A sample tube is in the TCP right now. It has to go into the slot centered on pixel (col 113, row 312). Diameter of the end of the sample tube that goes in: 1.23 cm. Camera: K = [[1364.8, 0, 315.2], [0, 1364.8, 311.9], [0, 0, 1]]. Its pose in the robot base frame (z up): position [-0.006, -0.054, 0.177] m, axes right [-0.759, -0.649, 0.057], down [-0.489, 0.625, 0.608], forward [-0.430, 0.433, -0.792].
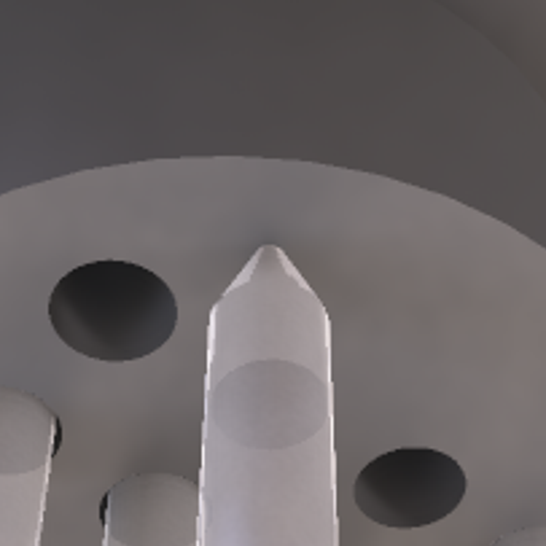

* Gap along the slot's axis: 0 mm

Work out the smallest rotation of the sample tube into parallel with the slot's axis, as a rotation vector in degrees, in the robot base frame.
[5, 1, 0]
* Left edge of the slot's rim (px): [48, 310]
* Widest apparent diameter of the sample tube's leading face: 28 px
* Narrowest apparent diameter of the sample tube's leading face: 22 px

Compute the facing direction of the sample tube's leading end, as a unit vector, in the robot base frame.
[0.02, -0.09, -1.00]
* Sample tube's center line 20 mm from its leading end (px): [268, 387]
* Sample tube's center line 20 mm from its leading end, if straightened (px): [276, 375]
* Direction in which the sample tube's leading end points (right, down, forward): [-0.02, -0.67, 0.74]
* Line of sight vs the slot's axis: 38°
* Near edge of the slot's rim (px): [112, 260]

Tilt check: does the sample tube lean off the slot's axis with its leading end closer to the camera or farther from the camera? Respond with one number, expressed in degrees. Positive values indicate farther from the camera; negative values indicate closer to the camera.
-5
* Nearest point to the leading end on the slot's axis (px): [113, 313]

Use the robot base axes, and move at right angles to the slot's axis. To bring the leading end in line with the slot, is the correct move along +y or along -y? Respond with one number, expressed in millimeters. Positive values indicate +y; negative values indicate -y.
17
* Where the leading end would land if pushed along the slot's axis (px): [269, 254]

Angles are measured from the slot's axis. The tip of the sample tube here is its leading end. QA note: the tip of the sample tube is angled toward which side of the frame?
Right

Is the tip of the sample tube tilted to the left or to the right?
The tip is tilted to the right.
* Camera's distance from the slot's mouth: 15.3 cm

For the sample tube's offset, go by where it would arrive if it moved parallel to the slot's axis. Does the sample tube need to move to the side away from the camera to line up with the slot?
Yes

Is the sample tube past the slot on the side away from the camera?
No
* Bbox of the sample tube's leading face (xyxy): [255, 245, 283, 266]
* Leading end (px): [269, 256]
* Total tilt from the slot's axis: 5°
